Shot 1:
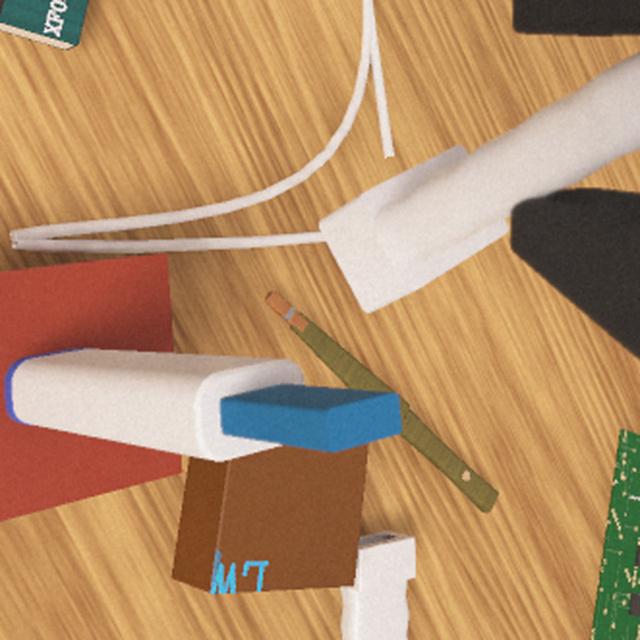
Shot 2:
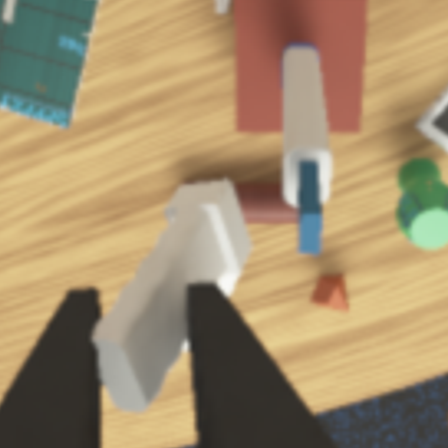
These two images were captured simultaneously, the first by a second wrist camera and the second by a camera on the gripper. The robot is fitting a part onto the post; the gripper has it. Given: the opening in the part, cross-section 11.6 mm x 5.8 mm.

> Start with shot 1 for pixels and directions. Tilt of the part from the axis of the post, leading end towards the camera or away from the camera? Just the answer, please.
Away
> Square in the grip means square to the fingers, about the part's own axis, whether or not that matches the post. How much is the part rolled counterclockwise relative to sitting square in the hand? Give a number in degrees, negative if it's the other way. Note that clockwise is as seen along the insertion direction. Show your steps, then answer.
Across its leading end, its midline runs from [369, 195] to [417, 283]
Square in the fingers, that would run from [381, 191] to [405, 287]
So it's rolled about 18° counterclockwise
Answer: 18
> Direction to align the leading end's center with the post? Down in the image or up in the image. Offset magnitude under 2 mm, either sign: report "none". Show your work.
Leading end at [393, 239], post at [365, 421]
Gap along the axis ≈ 2.0 mm
Pushed straight on, it lands at [383, 239]
Its miss has a component of 182.1 px up in the image
Scale that way ≈ 8.44 px/mm
Offset = 182.1 / 8.44 = 21.6 mm
Answer: Down
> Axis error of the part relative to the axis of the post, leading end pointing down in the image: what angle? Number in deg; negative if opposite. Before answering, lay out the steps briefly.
Leading end at [393, 239]
30 mm back along its center line: [547, 152]
If it were straight, that would be at [569, 223]
The difference has a component of 70.2 px up in the image
At about 9.6 px/mm, that's 70.2 / 9.6 = 7.3 mm
Its rear end leans asin(7.3 / 30) = 14° that way, so its leading end points down in the image
Answer: 14
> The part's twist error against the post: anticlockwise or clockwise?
The twist error is anticlockwise.
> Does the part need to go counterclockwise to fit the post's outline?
No
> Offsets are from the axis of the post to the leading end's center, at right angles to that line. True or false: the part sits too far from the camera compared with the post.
True
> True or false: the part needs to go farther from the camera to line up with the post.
False
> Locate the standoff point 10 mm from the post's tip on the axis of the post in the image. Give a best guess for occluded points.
[417, 428]
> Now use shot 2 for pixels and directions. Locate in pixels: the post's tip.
[310, 234]
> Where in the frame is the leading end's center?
[216, 217]
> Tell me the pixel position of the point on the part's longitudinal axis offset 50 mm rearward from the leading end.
[122, 369]
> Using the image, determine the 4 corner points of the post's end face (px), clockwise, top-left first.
[301, 214], [323, 214], [320, 254], [298, 254]
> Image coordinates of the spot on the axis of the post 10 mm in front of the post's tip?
[311, 260]
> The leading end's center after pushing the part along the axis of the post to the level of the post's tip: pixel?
[217, 212]
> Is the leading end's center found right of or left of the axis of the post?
Left
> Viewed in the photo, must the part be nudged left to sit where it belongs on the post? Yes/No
No
